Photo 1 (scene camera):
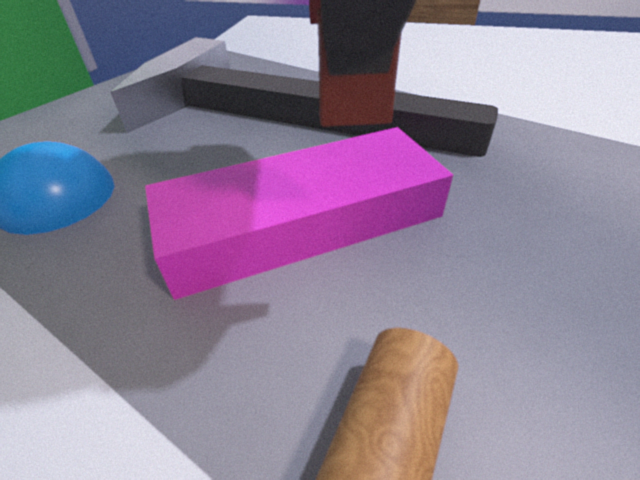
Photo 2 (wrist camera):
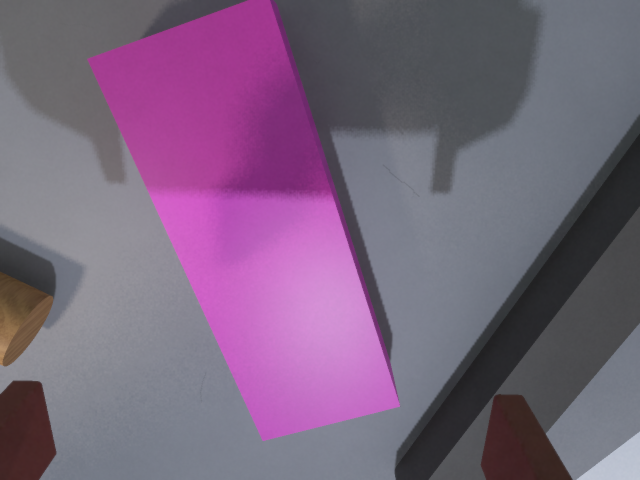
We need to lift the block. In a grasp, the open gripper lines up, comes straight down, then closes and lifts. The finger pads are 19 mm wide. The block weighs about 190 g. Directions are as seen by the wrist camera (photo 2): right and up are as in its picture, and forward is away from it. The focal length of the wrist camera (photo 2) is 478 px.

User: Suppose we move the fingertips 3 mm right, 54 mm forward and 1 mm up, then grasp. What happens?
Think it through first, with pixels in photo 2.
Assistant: Open fingertips: [148, 357] and [441, 366]
Their height above the table: 30 mm
Way in: clear.
Between the pads: nothing. They close 3 mm short of it.
Answer: The fingers miss it, and close on air.
